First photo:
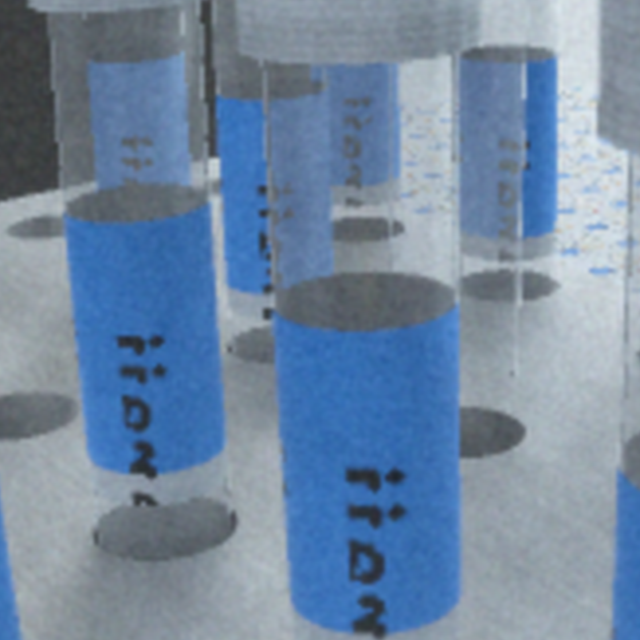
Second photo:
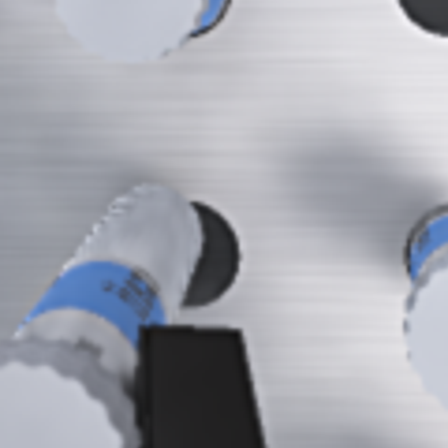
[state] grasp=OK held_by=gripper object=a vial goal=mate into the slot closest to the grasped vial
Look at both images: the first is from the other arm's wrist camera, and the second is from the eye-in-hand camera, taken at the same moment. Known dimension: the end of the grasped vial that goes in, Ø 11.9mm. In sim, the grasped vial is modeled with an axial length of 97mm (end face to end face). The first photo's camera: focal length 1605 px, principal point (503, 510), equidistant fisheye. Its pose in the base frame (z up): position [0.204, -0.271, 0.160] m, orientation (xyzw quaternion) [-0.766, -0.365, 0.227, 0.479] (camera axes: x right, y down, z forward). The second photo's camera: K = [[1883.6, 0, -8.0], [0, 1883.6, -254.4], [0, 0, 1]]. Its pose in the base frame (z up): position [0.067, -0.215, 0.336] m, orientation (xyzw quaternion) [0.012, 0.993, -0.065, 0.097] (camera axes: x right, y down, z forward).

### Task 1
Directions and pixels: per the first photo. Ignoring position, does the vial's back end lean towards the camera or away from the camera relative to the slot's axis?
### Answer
away
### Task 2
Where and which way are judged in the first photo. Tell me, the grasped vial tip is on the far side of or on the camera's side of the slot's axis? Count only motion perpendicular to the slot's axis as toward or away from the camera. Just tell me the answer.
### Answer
camera's side
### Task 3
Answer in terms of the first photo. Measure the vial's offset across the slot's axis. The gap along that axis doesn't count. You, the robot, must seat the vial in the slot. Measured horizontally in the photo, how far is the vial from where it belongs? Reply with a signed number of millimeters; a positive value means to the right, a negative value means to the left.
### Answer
-0.6 mm
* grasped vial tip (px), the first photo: (453, 377)
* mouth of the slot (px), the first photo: (460, 431)
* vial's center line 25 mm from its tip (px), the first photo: (457, 110)
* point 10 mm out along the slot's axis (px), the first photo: (459, 334)
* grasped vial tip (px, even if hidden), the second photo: (153, 234)
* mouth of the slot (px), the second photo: (187, 254)
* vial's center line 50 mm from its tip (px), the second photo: (103, 324)
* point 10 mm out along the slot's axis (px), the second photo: (179, 265)
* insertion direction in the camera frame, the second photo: [0.19, 0.13, 0.97]
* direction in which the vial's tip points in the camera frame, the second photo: [0.18, 0.08, 0.98]
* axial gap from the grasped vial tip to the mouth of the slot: 7.4 mm
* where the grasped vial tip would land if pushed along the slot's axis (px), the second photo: (160, 226)
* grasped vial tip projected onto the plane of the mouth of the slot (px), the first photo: (454, 451)
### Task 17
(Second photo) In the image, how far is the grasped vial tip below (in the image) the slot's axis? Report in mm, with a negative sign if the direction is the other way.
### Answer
-3.2
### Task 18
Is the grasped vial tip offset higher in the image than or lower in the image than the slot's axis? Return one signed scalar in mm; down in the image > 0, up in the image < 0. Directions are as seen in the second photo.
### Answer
-3.2
